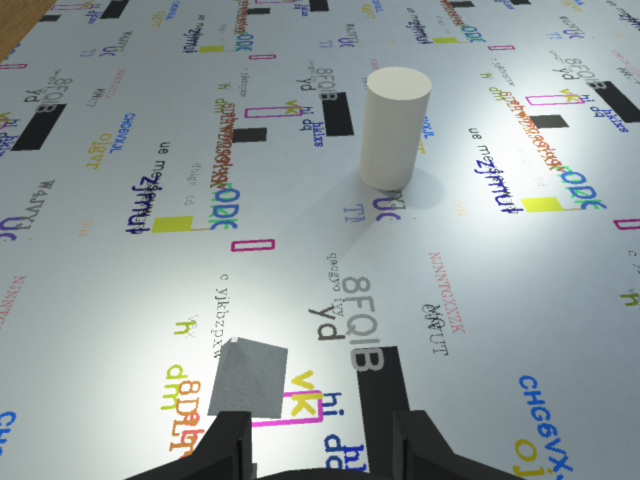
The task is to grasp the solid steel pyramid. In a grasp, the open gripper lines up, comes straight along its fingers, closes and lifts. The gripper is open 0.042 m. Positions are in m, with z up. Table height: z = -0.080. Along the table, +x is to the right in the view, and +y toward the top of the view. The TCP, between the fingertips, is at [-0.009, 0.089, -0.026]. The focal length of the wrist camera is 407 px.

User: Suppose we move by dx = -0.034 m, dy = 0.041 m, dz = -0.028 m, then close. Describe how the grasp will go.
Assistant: It's held firmly, and lifts cleanly.

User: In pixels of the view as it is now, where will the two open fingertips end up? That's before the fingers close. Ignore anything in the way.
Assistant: [189, 352] and [290, 351]

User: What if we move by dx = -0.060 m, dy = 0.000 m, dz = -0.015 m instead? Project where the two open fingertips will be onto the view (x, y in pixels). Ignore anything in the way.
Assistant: [77, 453] and [204, 453]

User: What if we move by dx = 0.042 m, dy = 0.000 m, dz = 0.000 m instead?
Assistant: [393, 441] and [533, 440]

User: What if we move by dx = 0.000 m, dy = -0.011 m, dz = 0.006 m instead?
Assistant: [245, 478] and [400, 477]

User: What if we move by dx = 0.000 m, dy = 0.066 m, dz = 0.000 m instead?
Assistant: [269, 263] and [373, 262]
